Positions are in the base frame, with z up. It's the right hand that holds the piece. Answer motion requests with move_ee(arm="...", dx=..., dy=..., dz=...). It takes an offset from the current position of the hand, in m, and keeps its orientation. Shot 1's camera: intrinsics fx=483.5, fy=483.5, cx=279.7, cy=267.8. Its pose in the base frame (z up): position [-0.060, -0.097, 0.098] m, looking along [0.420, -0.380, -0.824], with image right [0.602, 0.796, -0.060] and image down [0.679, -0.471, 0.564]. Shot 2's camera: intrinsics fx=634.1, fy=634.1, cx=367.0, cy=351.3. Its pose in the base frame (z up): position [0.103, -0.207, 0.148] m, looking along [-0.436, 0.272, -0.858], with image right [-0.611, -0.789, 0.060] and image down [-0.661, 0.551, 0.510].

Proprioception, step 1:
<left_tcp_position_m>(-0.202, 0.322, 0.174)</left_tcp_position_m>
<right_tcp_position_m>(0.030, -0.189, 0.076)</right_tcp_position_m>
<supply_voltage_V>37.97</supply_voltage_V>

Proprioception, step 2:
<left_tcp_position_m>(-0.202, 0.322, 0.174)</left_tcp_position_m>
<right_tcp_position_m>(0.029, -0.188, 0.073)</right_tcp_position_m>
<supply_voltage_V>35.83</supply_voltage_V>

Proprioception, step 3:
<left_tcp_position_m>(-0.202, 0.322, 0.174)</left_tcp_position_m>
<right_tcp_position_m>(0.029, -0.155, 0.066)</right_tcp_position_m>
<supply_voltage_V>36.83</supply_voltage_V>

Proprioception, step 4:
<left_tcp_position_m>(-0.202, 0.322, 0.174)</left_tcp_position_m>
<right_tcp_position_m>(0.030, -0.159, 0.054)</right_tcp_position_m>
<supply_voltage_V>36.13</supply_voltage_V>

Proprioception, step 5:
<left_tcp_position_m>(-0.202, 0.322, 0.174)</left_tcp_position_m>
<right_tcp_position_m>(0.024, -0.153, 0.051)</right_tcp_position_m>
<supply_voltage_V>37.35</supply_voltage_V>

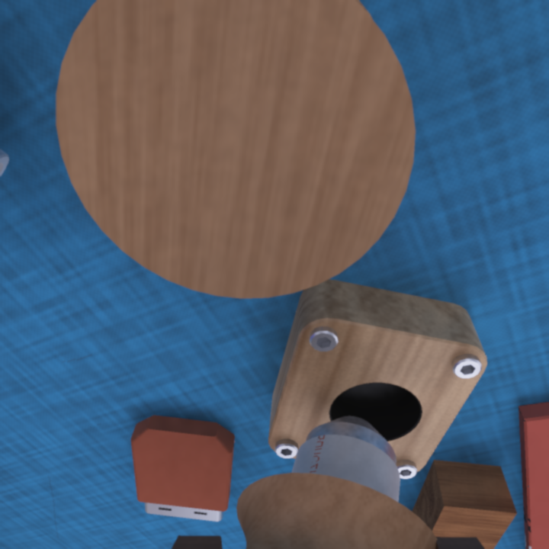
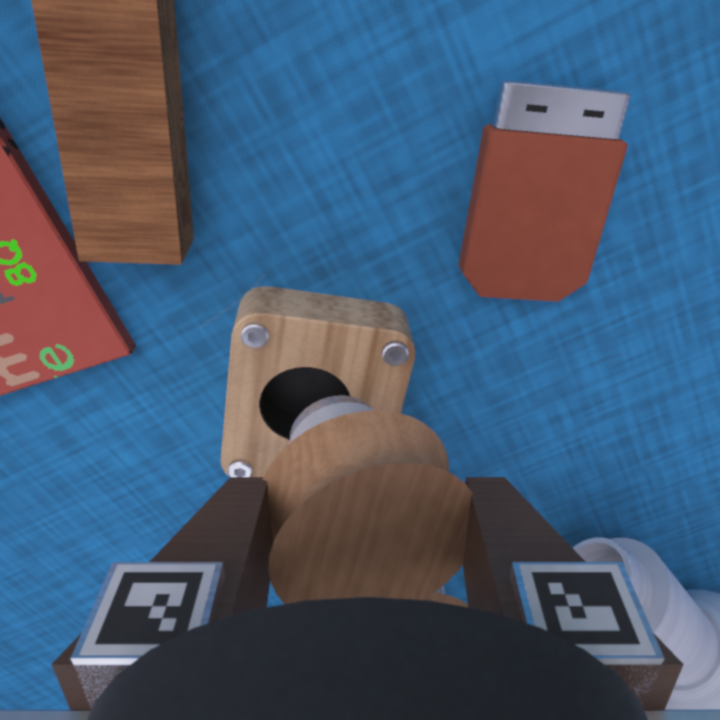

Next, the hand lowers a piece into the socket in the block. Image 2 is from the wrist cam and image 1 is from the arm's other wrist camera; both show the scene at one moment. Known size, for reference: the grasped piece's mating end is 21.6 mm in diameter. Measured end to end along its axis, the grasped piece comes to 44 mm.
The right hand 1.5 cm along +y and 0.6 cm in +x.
move_ee(arm="right", dx=0.006, dy=0.015, dz=0.000)

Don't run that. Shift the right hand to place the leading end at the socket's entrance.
move_ee(arm="right", dx=0.003, dy=0.005, dz=-0.005)
